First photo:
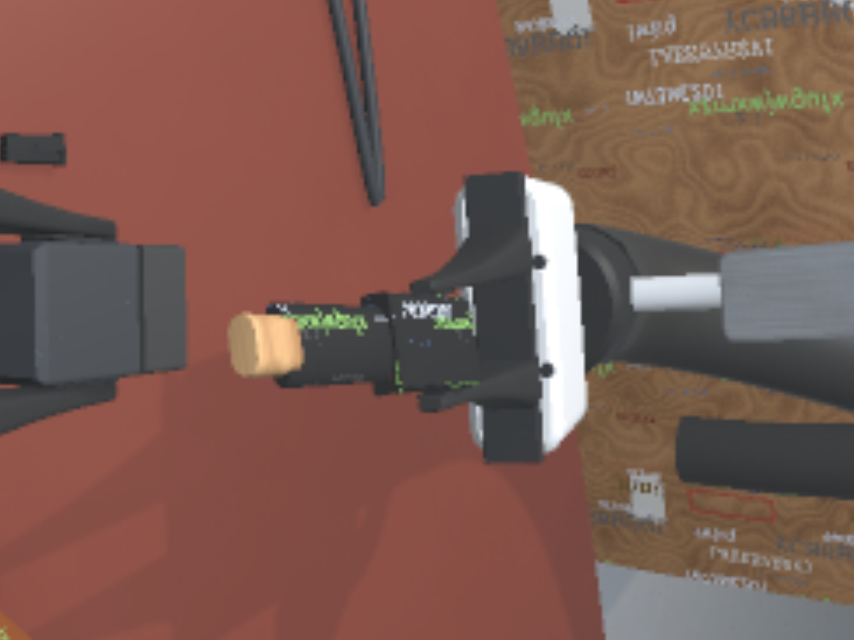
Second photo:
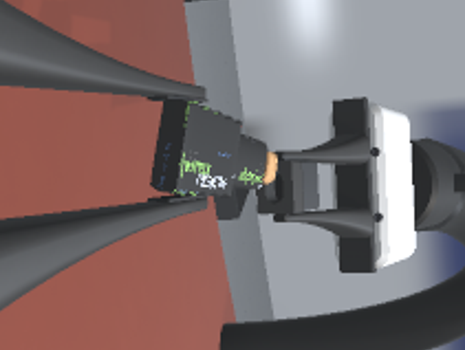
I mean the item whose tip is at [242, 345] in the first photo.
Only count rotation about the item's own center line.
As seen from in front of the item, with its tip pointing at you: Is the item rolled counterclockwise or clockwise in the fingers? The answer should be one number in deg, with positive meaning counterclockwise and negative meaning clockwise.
8
